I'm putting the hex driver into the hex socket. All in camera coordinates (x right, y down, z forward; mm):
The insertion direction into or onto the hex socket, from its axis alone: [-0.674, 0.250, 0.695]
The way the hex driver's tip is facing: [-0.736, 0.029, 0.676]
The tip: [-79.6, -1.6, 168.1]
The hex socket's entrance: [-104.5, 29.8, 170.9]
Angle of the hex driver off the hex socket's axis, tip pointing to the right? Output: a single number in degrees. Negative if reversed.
-6
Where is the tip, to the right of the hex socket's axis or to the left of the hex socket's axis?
Right
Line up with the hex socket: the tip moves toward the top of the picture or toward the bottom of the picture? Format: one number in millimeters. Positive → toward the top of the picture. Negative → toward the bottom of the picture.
-29
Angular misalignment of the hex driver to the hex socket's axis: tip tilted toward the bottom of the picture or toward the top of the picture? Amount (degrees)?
Up, 12°
